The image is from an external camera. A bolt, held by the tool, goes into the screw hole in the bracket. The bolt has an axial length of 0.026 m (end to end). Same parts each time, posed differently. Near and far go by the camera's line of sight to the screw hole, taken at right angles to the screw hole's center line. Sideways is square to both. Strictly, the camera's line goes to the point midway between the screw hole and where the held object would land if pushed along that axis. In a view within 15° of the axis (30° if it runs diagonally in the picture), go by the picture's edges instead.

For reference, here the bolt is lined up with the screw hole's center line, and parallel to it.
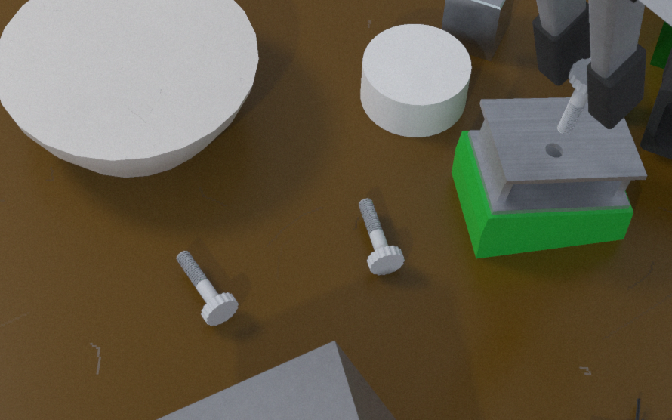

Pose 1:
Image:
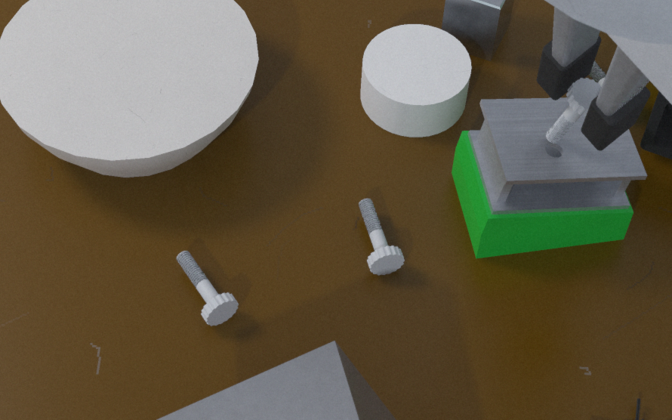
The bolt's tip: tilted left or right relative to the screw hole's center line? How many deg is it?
left, 10°
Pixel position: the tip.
(552,137)

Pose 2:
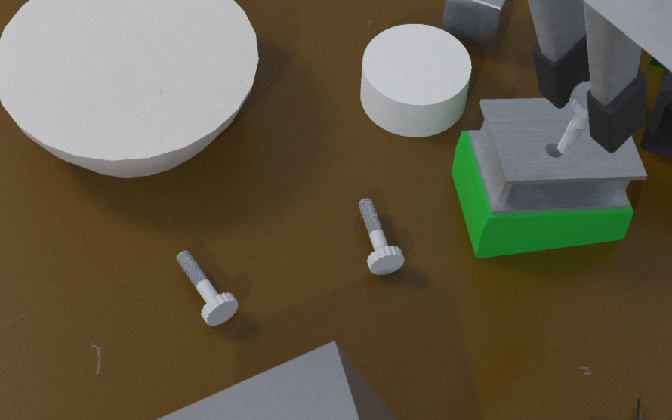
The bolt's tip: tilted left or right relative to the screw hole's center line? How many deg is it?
left, 1°
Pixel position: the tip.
(564,148)

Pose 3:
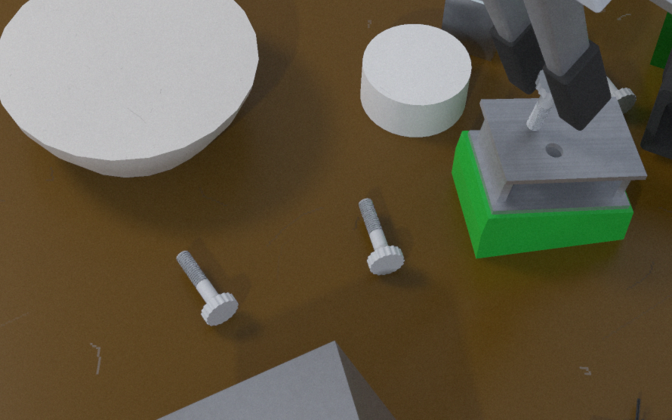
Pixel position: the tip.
(533,124)

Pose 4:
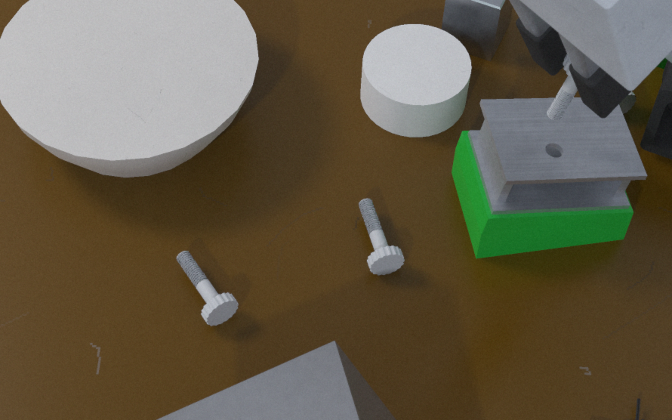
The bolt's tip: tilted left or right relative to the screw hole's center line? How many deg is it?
left, 4°
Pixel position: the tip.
(553,114)

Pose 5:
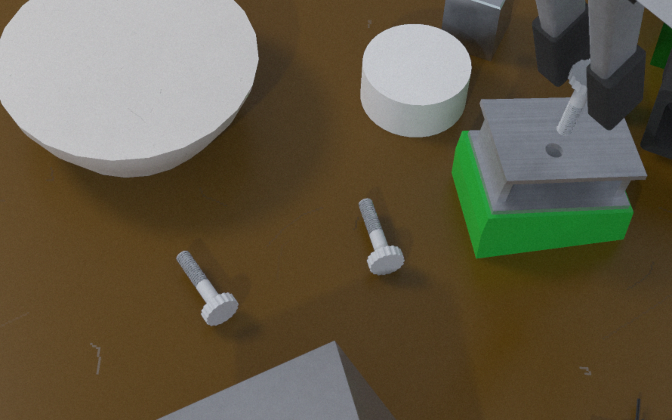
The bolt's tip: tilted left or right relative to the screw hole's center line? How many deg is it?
0°
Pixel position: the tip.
(563,130)

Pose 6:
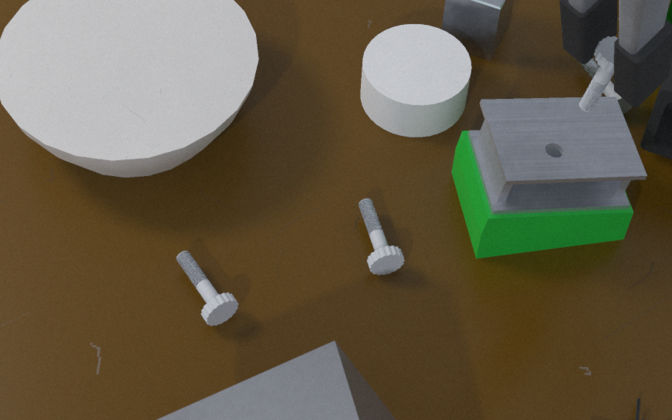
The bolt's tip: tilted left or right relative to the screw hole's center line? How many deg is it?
left, 2°
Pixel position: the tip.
(586,106)

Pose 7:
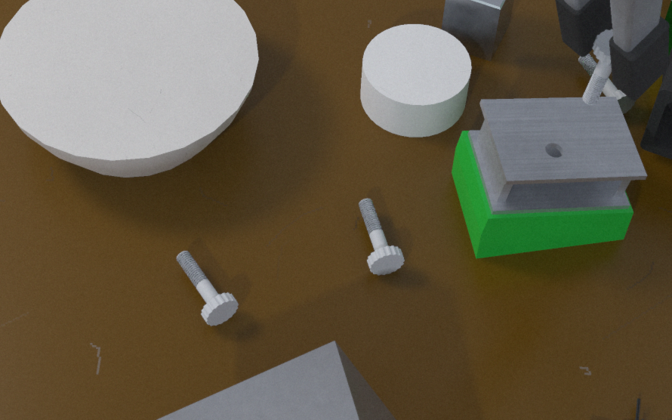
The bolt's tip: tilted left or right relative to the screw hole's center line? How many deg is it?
right, 1°
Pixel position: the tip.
(589,99)
